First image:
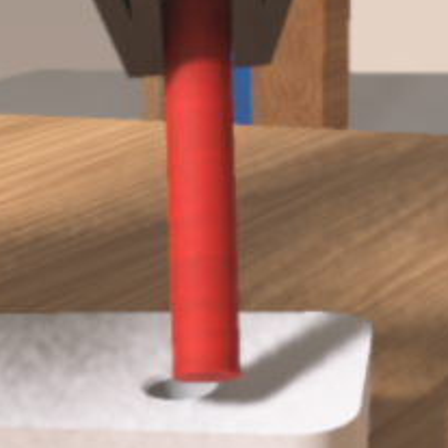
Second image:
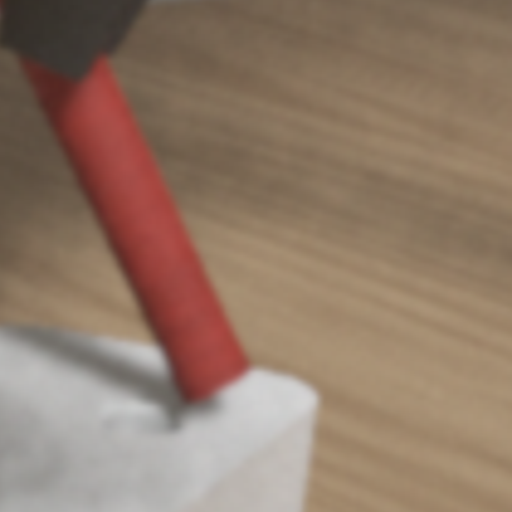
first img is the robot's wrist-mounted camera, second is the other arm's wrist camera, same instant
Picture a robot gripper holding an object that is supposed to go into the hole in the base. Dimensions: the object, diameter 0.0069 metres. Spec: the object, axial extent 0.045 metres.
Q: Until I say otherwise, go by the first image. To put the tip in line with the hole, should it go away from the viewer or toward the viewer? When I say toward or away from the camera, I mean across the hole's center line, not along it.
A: Away
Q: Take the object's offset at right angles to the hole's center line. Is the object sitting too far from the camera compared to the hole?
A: No
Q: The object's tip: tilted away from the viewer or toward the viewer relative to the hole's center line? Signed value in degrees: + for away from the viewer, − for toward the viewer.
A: -32
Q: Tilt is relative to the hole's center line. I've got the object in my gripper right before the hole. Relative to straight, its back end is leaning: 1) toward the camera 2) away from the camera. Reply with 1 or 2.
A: 2
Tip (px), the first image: (206, 377)
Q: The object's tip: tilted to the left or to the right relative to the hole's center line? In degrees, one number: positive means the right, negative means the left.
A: -1
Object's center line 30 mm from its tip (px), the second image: (71, 80)
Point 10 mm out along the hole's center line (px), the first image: (174, 294)
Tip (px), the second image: (218, 385)
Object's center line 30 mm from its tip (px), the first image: (198, 83)
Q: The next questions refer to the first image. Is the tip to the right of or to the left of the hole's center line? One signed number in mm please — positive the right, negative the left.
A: 3
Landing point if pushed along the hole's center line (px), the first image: (207, 405)
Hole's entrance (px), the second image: (142, 418)
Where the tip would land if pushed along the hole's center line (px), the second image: (214, 418)
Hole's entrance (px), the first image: (179, 385)
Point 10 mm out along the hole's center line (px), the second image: (153, 311)
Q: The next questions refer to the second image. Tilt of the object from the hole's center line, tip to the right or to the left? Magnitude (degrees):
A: Right, 32°
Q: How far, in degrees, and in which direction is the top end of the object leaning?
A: 32° to the left
